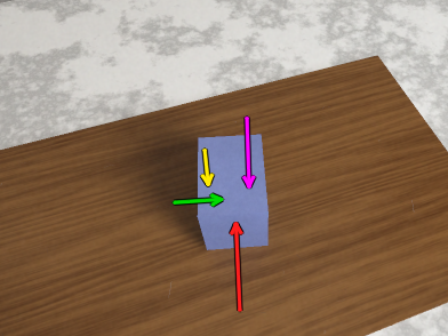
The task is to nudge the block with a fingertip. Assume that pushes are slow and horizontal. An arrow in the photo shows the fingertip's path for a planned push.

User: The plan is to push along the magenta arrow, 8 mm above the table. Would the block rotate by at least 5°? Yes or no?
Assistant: Yes
